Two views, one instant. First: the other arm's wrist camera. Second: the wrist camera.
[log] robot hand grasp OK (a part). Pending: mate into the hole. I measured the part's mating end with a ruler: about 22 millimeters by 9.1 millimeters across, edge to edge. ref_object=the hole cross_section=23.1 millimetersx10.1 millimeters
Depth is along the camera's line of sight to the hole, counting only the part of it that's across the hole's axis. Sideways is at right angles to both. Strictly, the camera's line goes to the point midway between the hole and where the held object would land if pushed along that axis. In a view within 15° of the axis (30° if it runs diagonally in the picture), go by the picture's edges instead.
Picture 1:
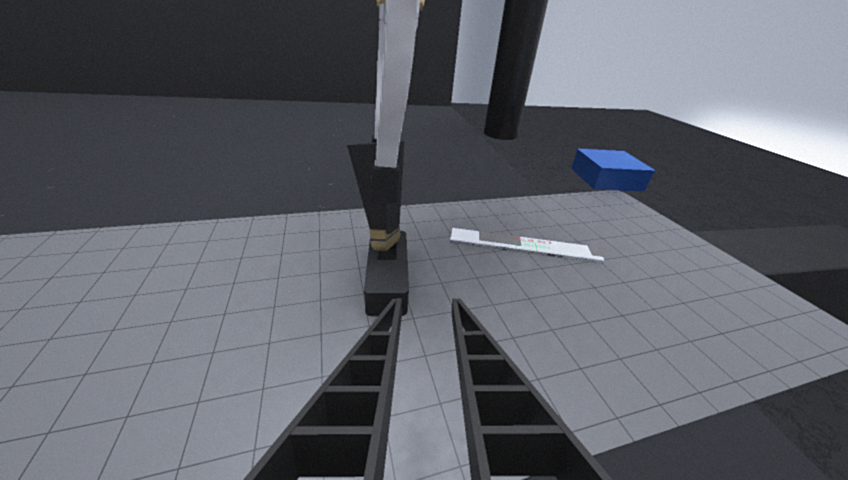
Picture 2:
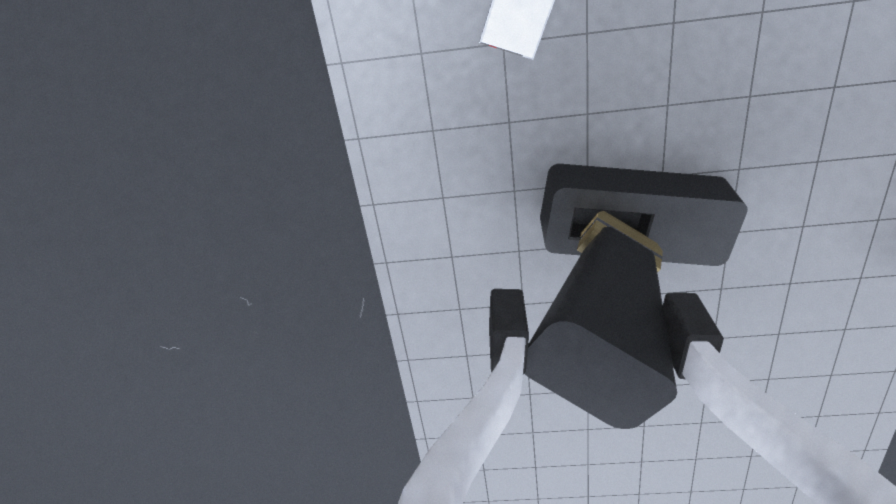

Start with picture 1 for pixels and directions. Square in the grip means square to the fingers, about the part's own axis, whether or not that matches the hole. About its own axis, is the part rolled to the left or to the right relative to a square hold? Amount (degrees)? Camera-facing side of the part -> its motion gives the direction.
left, 25°
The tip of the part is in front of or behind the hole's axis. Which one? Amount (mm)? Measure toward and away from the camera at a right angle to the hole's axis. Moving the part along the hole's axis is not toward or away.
in front, 2.9 mm
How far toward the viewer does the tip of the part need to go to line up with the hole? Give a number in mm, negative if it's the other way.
-2.9
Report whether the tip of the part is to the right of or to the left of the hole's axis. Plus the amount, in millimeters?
left, 0.3 mm
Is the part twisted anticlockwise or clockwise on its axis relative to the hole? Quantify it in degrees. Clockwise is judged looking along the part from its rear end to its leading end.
clockwise, 22°
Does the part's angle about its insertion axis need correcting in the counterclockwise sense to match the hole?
Yes.
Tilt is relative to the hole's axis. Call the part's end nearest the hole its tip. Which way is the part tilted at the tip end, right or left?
Right
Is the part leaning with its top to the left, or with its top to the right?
Top to the left
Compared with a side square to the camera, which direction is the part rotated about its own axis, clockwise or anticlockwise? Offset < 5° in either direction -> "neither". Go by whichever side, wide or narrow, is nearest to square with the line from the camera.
clockwise
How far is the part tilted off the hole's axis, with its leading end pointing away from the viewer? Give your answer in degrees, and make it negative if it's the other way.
-17
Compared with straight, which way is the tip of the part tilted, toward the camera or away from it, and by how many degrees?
Toward the camera, 17°
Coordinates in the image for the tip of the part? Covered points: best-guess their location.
(386, 244)
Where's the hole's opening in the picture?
(387, 247)
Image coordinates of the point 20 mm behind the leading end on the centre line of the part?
(383, 212)
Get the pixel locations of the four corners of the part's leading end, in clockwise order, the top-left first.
(374, 250), (387, 239), (398, 240), (386, 250)
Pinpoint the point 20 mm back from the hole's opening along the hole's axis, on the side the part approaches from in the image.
(387, 219)
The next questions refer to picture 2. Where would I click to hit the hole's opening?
(610, 227)
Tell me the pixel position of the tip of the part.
(622, 235)
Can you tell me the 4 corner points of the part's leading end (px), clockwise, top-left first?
(603, 210), (657, 243), (641, 259), (589, 227)
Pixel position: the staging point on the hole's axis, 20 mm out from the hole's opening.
(624, 263)
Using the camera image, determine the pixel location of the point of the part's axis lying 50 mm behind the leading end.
(599, 352)
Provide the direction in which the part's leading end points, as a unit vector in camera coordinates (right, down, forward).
[0.32, -0.58, 0.74]
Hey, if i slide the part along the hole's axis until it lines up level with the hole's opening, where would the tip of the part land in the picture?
(620, 228)
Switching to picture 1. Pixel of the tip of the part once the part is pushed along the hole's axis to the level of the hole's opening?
(386, 250)
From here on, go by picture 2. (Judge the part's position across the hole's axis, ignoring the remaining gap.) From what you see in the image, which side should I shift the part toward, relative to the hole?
The left
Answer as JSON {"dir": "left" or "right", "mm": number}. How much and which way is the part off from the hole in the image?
{"dir": "right", "mm": 2.4}
